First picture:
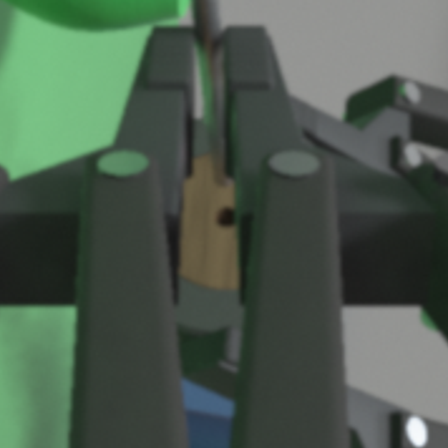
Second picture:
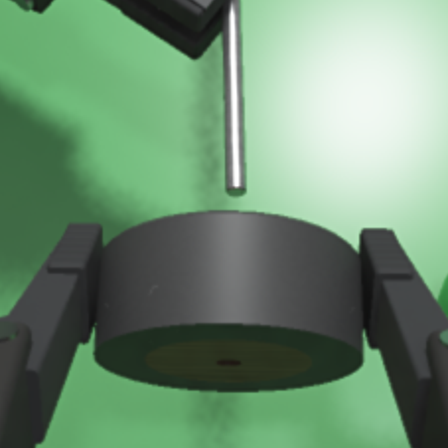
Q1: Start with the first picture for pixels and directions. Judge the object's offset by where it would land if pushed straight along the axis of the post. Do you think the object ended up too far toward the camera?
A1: Yes

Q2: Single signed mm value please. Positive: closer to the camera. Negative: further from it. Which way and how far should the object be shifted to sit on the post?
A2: -1.2

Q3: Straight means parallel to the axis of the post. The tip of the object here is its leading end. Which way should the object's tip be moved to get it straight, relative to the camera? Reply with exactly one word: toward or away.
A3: toward

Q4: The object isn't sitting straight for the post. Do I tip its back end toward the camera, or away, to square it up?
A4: Away

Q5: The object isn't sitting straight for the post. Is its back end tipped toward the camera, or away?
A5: Toward
